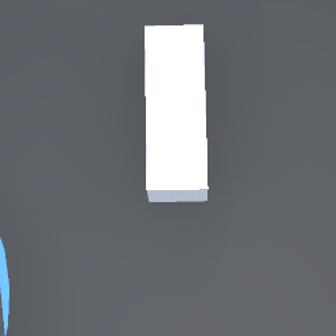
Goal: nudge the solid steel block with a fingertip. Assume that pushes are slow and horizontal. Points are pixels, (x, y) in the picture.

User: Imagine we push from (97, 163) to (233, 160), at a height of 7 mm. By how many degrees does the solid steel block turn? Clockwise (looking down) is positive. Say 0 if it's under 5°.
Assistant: -55
